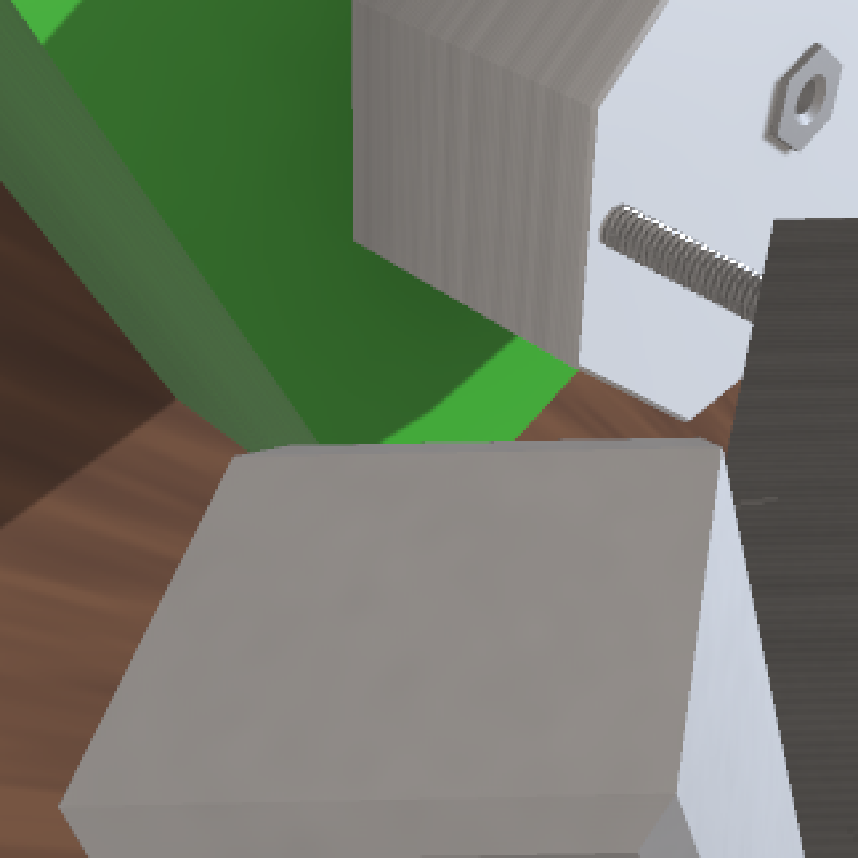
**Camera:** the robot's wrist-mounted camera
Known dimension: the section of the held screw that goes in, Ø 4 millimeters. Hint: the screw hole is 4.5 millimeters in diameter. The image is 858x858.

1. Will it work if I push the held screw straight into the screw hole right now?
Not yet. Swing the held screw's rear end 7° to the near side, pivoting on its tip. Move the held screw 1.90 cm toward the top of the picture and 3.39 cm to the far side. Then guide it straight in.

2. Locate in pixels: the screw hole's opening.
[811, 99]

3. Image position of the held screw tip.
[612, 223]

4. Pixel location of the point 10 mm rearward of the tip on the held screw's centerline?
[708, 273]

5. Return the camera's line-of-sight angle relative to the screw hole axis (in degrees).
63

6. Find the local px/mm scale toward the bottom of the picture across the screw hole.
8.5

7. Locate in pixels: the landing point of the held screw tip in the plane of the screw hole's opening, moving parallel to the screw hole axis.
[569, 201]

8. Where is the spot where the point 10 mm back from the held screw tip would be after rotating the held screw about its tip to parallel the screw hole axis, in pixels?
[703, 268]
